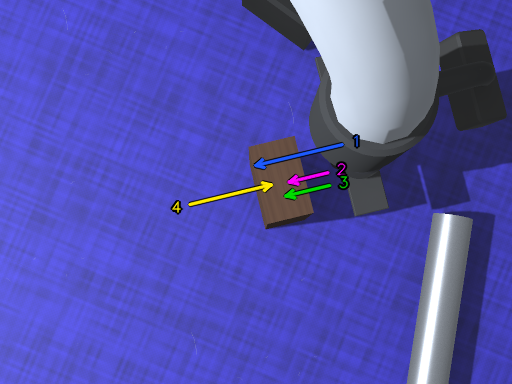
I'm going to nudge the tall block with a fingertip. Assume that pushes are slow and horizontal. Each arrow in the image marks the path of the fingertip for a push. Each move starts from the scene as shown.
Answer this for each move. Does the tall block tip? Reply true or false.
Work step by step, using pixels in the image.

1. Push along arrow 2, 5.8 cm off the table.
Center of mass: (278, 186)
Path: (327, 172) to (289, 182)
The push is 5.8 cm up, and the edge of the base is 1.5 cm past the center of mass.
Tipping takes table friction over about 0.3, and most tables have more.
Answer: true

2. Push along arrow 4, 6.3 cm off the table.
Center of mass: (278, 186)
Path: (189, 204) to (271, 184)
The push is 6.3 cm up, and the edge of the base is 1.5 cm past the center of mass.
Tipping takes table friction over about 0.2, and most tables have more.
Answer: true
